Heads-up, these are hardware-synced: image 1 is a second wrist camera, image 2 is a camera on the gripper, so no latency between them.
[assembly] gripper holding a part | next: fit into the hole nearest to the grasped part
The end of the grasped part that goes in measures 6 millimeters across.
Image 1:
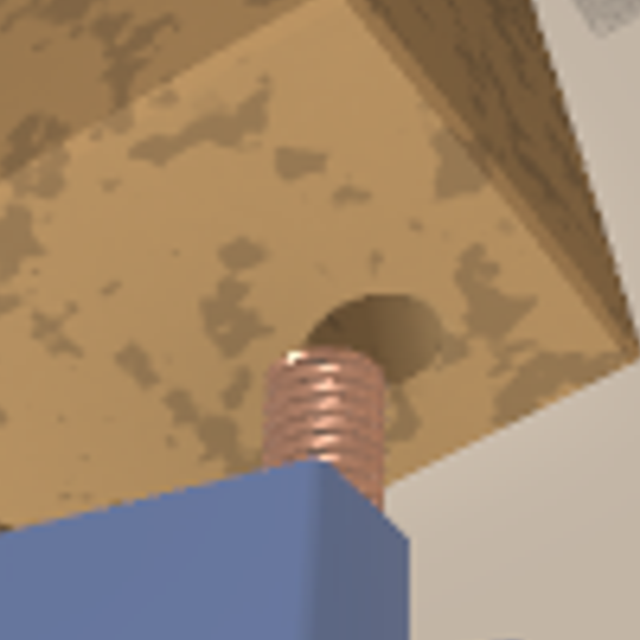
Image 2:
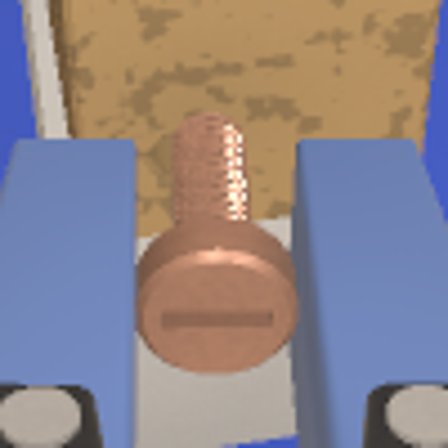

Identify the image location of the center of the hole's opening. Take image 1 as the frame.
(380, 350)
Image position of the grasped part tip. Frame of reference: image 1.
(325, 375)
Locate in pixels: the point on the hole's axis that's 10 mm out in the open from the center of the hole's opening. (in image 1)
(412, 503)
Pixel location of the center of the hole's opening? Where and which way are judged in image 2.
(193, 156)
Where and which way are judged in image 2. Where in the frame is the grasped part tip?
(208, 141)
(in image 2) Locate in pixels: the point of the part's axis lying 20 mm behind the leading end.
(216, 303)
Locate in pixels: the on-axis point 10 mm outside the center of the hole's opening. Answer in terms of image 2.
(215, 253)
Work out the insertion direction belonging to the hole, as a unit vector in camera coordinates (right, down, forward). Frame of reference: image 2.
[-0.15, -0.74, 0.66]
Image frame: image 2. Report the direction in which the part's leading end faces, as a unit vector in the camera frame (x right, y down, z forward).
[0.00, -0.56, 0.83]
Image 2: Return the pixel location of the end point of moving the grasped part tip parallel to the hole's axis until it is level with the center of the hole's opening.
(206, 133)
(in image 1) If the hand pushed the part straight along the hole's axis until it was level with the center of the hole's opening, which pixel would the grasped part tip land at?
(322, 362)
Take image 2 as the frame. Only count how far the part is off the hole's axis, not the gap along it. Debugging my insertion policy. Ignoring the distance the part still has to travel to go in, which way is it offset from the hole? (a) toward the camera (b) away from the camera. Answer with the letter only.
a
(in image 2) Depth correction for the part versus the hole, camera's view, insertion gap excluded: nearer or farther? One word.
farther
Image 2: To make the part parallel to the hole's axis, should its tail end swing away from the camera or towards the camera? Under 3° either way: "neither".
Away
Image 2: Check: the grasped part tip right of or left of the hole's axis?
Right
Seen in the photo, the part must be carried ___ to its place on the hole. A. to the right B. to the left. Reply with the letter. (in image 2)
B
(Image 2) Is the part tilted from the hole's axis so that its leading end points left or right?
Right
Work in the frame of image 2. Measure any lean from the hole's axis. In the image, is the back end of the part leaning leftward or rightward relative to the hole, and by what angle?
Leftward, 6°
